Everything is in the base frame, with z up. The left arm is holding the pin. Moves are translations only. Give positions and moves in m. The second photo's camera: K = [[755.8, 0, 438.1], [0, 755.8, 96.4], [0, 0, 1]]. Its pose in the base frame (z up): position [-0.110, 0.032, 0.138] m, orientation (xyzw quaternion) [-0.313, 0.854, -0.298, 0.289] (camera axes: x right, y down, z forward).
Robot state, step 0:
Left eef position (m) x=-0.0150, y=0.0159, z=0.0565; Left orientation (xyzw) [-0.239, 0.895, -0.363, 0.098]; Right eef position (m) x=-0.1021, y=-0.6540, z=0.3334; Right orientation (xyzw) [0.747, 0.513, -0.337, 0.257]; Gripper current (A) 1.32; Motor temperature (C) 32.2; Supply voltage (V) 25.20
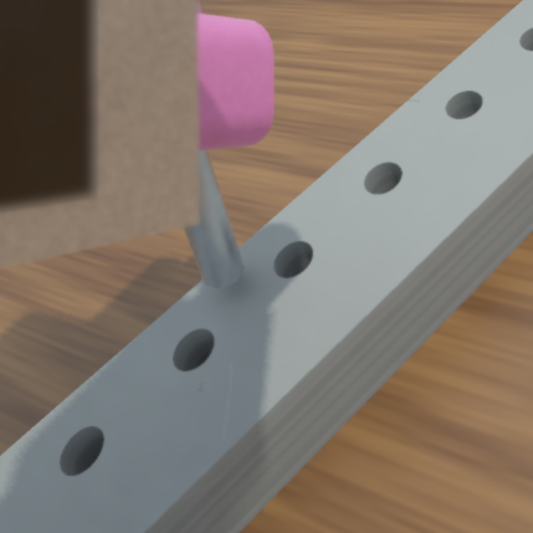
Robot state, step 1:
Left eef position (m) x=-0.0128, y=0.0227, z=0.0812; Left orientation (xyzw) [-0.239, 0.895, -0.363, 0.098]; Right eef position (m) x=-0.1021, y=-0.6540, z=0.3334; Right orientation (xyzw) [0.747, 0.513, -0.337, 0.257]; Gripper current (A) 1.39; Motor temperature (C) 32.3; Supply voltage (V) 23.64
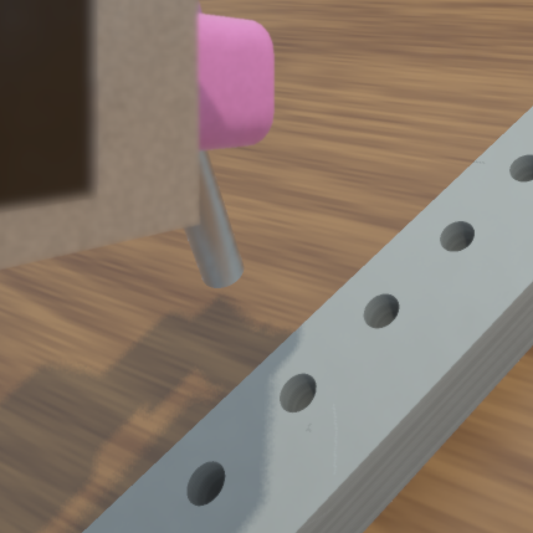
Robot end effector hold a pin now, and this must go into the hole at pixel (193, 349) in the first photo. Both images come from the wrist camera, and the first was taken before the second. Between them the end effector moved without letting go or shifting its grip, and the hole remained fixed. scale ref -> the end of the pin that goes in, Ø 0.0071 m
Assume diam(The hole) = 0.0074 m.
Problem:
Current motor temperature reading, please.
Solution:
32.3 C

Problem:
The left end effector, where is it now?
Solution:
x=-0.0128, y=0.0227, z=0.0812
